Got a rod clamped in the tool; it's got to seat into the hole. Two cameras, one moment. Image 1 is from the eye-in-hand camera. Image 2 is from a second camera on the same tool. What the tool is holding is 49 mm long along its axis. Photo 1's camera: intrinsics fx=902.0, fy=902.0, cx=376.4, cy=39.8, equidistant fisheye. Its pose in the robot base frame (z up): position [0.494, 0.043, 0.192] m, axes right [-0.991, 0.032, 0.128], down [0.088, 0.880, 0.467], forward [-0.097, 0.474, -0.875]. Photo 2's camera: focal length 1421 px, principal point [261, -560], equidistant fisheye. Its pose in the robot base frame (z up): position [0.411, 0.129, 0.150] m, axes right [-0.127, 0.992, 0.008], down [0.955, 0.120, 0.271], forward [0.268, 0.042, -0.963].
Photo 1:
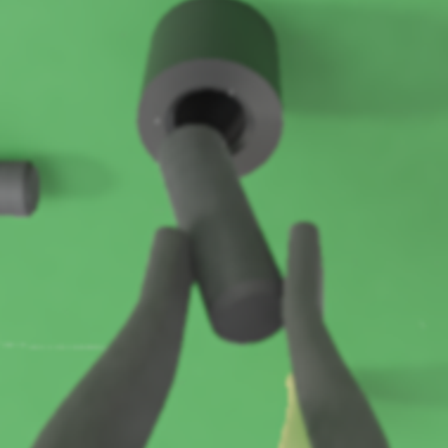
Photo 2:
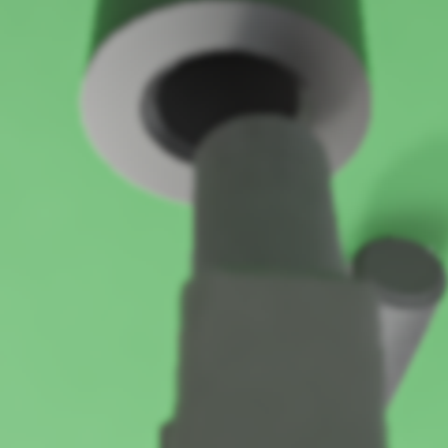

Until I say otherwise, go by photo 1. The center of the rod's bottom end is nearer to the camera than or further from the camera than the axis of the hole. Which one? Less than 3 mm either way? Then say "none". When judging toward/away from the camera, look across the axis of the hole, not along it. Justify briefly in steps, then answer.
Photo 1: tip at [190, 151], hole at [209, 124]
Photo 2: tip at [261, 166], hole at [227, 112]
Let g be the gap along the axis, d the offset away from photo 1's camera, and s the offset to the right in photo 1
s ≈ -3.4 mm
In photo 1 it looks 5.6 mm out along the axis: 0.55 g + 0.84 d + 0.01 s = 5.6
In photo 2 it looks 3.5 mm across the axis (right is positive): 0.96 d + 0.29 s = 3.5
Solving: g = 3.1 mm, d = 4.7 mm
Final answer: further
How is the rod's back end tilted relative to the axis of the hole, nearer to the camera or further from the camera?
nearer
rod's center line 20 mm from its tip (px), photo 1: [212, 210]
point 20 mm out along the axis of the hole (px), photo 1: [206, 185]
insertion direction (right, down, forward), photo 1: [-0.13, -0.47, 0.87]
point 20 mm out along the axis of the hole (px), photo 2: [224, 257]
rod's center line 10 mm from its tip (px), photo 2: [264, 218]
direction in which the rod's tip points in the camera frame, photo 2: [-0.03, -0.03, 1.00]
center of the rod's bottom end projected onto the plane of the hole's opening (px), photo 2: [261, 145]
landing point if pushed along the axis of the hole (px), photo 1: [191, 142]
